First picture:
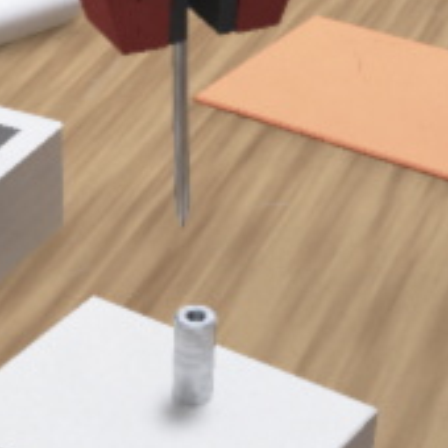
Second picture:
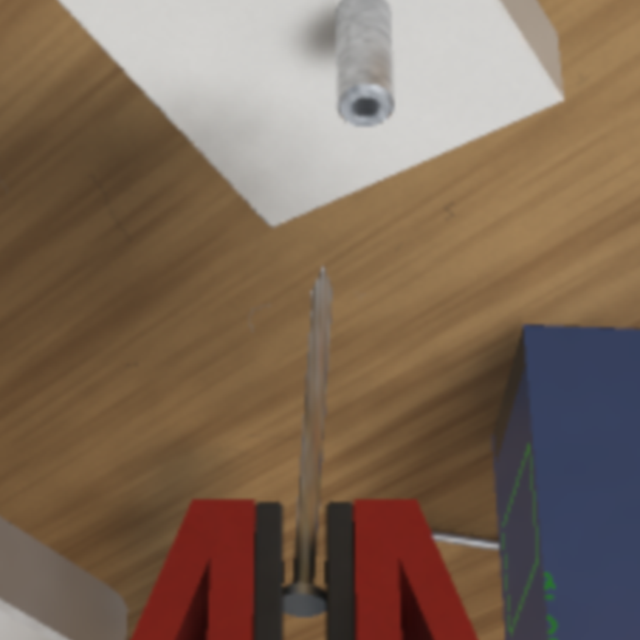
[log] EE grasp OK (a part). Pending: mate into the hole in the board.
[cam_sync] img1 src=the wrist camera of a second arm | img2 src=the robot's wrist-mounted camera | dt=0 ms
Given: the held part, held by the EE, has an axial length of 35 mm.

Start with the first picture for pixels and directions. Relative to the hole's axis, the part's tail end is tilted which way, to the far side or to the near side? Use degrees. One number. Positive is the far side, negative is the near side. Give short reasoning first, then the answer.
If it were straight, the part would be seen about 58° from end-on
It's seen about 56° from end-on
Its tail end leans 58 - 56 = 2° to the near side, so its tip points to the far side
=> -2

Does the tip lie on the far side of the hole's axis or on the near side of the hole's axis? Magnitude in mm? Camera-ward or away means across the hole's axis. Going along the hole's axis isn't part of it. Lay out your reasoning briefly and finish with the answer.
The first picture: tip at (182, 226), hole at (195, 315)
The second picture: tip at (323, 267), hole at (365, 108)
Let g be the gap along the axis, d the offset away from the first picture's camera, and s the offset to the right in the first picture
s ≈ -2.1 mm
In the first picture it looks 10.7 mm out along the axis: 0.82 g + 0.57 d = 10.7
In the second picture it looks 13.7 mm out along the axis: 0.7 g - 0.63 d + 0.35 s = 13.7
Solving: g = 16.3 mm, d = -4.7 mm
=> 4.7 mm to the near side

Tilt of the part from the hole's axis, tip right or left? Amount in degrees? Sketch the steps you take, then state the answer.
Tip at (182, 226)
20 mm back along its center line: (180, 80)
If it were straight, that would be at (188, 77)
The difference has a component of 8.0 px left
At about 8.88 px/mm, that's 8.0 / 8.88 = 0.9 mm
Its tail end leans asin(0.9 / 20) = 3° that way, so its tip points right
=> 3 deg right
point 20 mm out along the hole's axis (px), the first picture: (201, 181)
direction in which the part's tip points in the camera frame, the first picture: [0.10, 0.78, 0.61]
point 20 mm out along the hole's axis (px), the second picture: (369, 273)
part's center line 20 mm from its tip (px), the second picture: (312, 449)
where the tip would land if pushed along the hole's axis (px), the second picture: (322, 135)
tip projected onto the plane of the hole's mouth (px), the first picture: (178, 336)

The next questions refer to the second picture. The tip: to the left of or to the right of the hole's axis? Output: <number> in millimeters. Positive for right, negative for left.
-4.1

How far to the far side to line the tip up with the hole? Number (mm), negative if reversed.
-3.3

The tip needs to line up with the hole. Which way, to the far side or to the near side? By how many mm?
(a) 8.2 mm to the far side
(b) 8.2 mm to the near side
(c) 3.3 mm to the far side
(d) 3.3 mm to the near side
d
